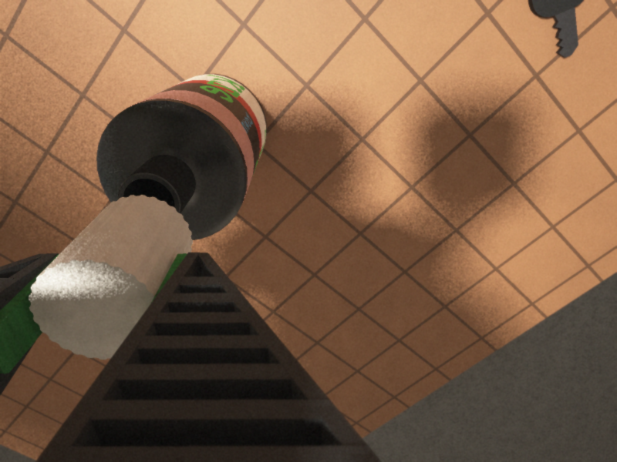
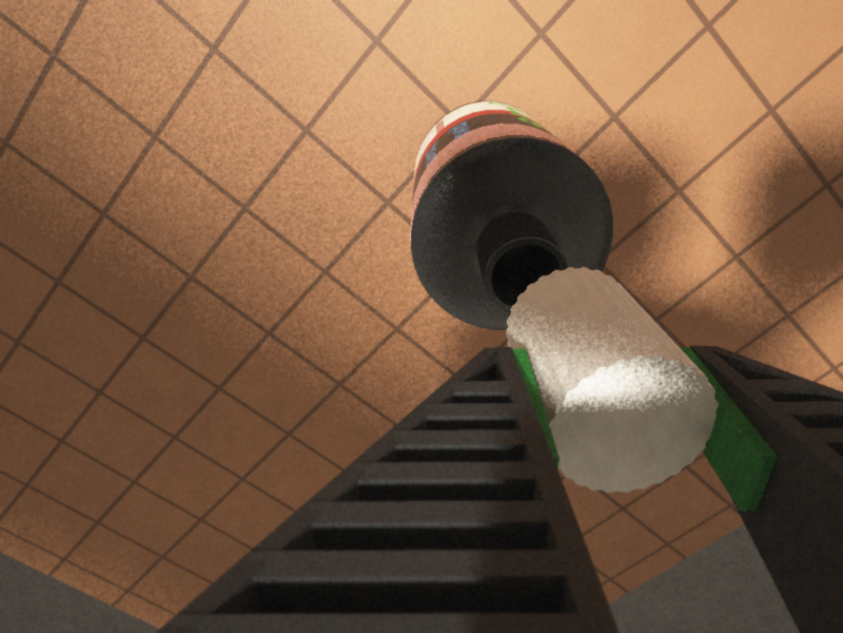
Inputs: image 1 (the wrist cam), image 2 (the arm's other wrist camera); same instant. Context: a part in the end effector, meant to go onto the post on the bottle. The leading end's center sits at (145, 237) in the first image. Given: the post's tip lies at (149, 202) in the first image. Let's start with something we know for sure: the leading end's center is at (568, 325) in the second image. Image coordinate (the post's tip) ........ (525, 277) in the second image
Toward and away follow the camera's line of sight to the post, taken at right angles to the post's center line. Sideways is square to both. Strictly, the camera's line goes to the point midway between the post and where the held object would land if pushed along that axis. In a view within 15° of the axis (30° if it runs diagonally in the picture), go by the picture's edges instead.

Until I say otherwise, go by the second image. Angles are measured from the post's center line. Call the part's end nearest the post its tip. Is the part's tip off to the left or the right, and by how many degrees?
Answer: The left, 3°

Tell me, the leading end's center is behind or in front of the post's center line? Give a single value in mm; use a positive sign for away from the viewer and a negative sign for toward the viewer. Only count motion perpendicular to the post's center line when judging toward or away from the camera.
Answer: 3.8

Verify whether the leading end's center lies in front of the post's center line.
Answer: No

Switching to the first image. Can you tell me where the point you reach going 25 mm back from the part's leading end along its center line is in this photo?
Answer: (103, 302)

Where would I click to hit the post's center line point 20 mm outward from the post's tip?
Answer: (117, 237)

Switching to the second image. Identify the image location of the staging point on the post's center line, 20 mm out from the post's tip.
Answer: (545, 325)

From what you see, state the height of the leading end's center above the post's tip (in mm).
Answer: 16.8 mm

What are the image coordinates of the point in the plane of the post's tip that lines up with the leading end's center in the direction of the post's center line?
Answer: (548, 285)

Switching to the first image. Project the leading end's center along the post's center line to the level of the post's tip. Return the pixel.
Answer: (167, 208)

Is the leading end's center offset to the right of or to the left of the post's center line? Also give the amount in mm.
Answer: Right, 4.8 mm

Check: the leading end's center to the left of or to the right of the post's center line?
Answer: Right
